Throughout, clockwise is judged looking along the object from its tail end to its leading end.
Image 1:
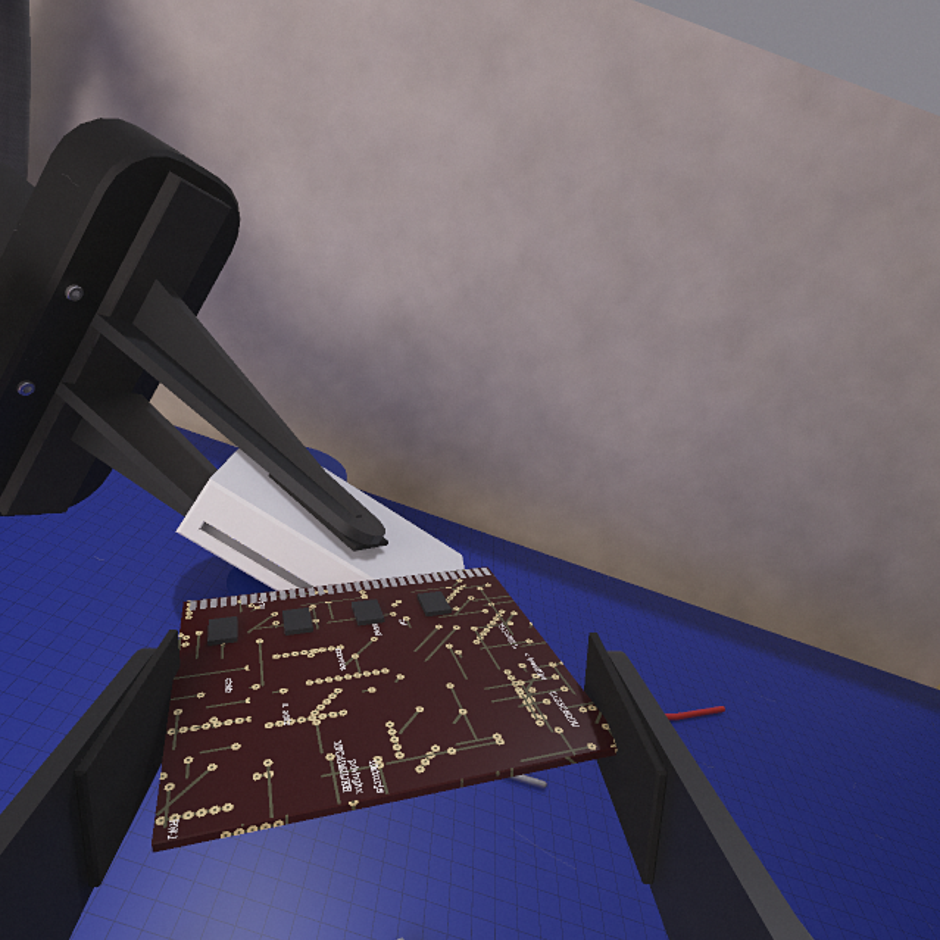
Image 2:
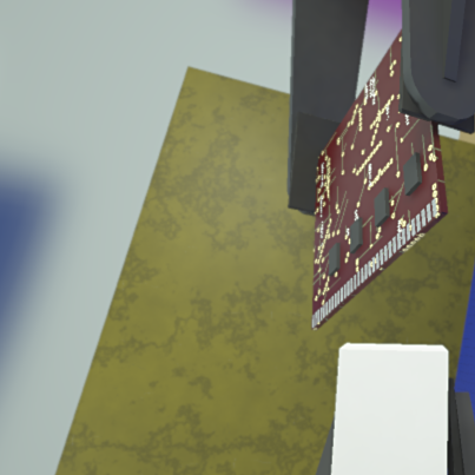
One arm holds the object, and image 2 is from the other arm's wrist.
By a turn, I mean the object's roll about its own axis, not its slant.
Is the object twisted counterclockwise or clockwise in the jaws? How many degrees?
0 degrees
